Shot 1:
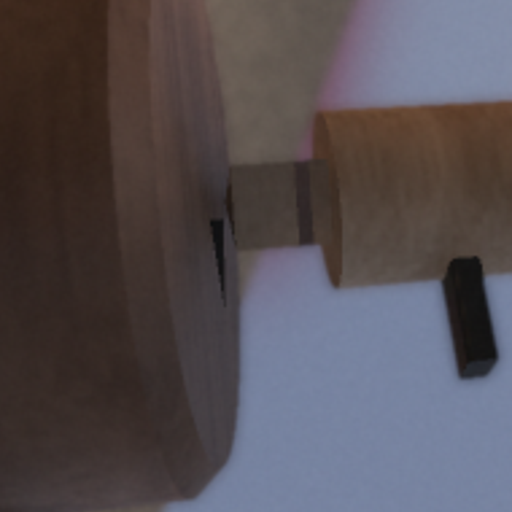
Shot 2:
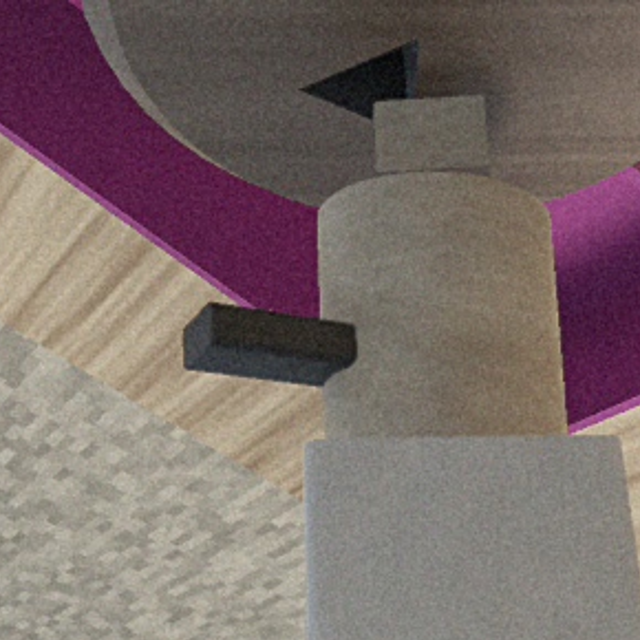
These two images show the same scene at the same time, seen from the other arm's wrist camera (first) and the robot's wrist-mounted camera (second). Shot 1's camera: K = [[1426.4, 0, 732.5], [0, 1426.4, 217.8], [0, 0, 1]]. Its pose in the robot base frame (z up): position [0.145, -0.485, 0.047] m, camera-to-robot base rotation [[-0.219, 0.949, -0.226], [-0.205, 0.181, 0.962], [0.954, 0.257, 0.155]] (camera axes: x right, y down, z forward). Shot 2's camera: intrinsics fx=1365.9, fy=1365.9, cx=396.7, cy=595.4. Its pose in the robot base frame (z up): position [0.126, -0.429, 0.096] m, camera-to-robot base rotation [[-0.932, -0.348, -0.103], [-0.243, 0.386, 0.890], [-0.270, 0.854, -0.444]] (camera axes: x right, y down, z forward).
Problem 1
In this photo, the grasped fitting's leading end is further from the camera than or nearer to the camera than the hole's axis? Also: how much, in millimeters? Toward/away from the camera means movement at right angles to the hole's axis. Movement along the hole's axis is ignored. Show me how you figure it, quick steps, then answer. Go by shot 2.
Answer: Shot 2: leading end at (429, 114), hole at (376, 89)
Shot 1: leading end at (230, 206), hole at (219, 250)
Let g be the gap along the axis, d the offset away from shot 2's camera, and s the offset to the right in shot 2
s ≈ 3.5 mm
In shot 2 it looks 1.9 mm out along the axis: 0.73 g + 0.68 d - 0.02 s = 1.9
In shot 1 it looks 1.2 mm out along the axis: 0.99 g + 0.12 d - 0.02 s = 1.2
Solving: g = 1.1 mm, d = 1.7 mm
=> 1.7 mm further
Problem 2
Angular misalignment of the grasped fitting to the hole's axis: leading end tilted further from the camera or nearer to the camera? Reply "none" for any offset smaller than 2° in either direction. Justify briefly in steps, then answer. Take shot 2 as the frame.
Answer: Leading end at (429, 114)
20 mm back along its center line: (444, 386)
If it were straight, that would be at (451, 358)
The difference has a component of 33.0 px further from the camera
At about 8.03 px/mm, that's 33.0 / 8.03 = 4.1 mm
Its back end leans asin(4.1 / 20) = 12° that way, so its leading end points nearer to the camera
=> nearer
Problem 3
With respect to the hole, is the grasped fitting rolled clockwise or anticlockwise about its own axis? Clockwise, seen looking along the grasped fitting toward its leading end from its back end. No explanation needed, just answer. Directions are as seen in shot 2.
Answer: clockwise
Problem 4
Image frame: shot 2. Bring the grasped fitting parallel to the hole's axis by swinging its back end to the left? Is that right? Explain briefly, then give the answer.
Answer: Leading end at (429, 114)
20 mm back along its center line: (444, 386)
If it were straight, that would be at (451, 358)
The difference has a component of 9.0 px to the left
At about 15.17 px/mm, that's 9.0 / 15.17 = 0.6 mm
Its back end leans asin(0.6 / 20) = 2° that way, so its leading end points to the right
=> no
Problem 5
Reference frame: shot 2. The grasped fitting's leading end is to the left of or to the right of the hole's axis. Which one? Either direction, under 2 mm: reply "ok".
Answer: right
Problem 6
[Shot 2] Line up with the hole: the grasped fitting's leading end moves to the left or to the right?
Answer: left
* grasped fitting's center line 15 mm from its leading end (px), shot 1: (403, 194)
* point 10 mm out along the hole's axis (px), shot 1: (340, 240)
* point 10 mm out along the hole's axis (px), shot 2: (384, 206)
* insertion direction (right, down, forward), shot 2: [-0.06, -0.92, 0.38]
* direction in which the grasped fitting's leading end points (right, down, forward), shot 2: [-0.05, -0.98, 0.18]
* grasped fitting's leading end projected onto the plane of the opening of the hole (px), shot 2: (427, 103)
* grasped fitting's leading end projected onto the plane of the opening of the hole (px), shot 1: (217, 207)
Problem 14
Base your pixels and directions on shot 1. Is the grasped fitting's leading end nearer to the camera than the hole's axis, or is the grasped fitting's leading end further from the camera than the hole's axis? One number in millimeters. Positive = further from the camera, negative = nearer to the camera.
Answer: 1.4
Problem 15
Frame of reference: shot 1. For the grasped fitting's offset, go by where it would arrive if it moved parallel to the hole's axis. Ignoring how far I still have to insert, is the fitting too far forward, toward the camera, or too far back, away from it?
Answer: It's too far back.
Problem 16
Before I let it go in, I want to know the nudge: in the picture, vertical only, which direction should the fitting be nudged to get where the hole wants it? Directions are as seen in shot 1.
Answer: Down
